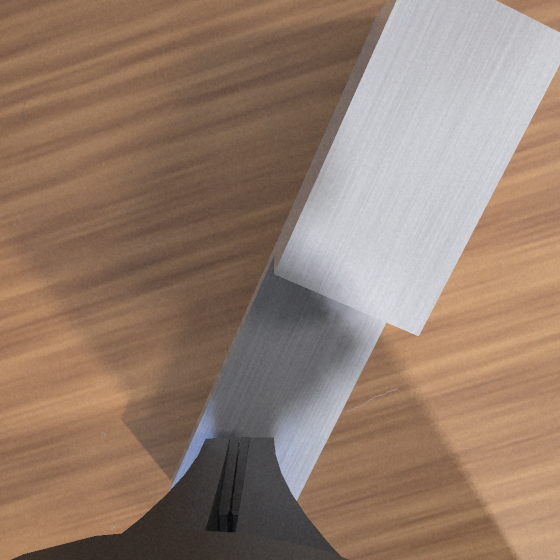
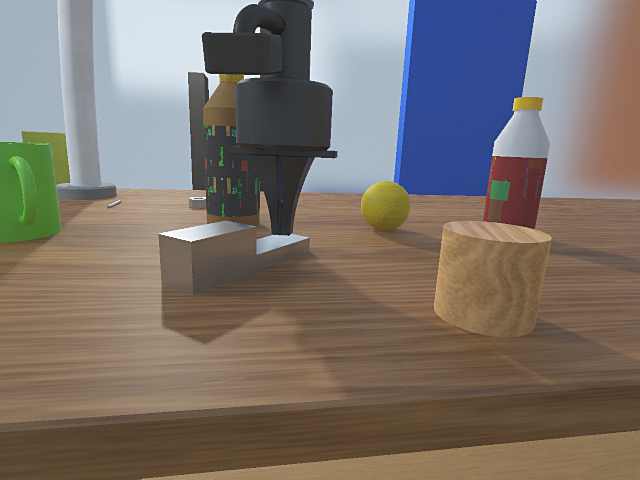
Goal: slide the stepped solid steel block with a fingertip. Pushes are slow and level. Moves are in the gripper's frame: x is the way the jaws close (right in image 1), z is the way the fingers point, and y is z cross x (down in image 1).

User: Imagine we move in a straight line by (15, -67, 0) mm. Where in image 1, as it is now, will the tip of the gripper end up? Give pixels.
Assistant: (299, 195)

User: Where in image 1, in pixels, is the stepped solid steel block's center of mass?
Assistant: (351, 247)

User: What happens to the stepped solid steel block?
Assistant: It slides, and turns clockwise by about 10° (seen from above).

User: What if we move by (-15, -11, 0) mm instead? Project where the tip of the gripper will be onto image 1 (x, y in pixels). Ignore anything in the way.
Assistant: (178, 419)
